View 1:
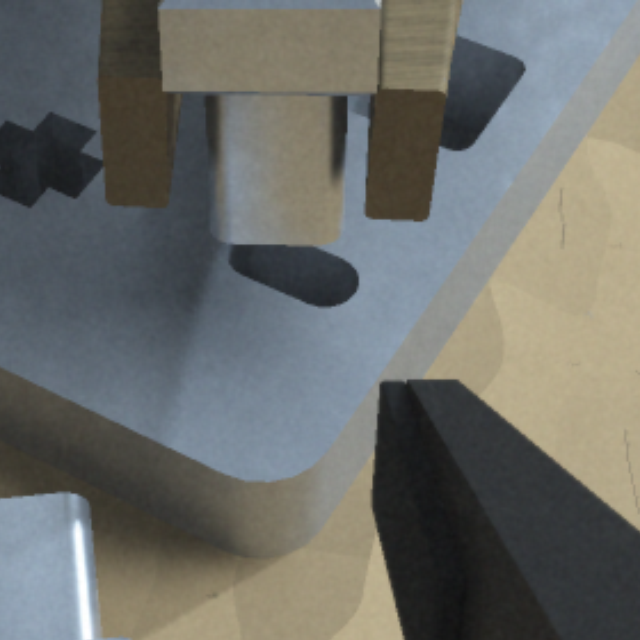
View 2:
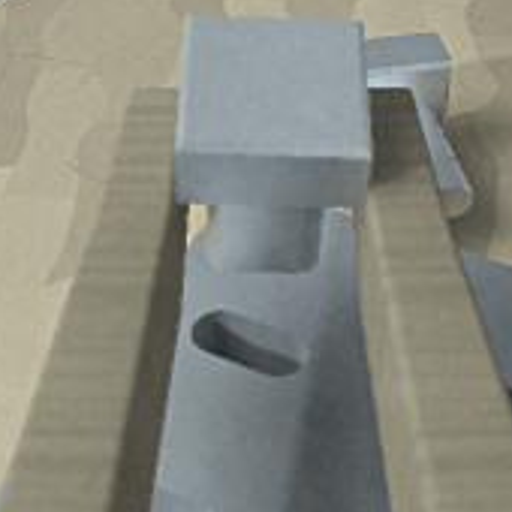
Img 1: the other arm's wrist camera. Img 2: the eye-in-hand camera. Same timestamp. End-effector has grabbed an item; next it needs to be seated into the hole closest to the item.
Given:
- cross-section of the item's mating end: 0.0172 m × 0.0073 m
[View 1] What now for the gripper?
Tilt the item's top 11° toward the viewer, pivoting on its tip. Turn it 26° clockwise, as seen from its top. Shift the item 2.3 mm to the right and 5.8 mm away from the viewer. Then push it straight in.
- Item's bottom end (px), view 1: (276, 227)
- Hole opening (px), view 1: (292, 266)
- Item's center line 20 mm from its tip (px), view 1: (275, 90)
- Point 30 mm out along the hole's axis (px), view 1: (299, 101)
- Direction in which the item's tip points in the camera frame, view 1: [0.06, 0.70, 0.71]
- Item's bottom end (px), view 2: (262, 252)
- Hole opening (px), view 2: (248, 342)
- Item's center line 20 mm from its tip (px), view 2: (268, 169)
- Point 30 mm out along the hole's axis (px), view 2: (247, 197)
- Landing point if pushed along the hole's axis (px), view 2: (262, 315)
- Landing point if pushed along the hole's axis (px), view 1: (274, 298)

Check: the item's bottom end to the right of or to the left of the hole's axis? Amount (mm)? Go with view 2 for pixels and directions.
2.2 mm right

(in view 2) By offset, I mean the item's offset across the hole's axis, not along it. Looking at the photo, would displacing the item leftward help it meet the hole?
Yes

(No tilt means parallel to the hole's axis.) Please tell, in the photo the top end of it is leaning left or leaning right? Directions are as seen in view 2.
right
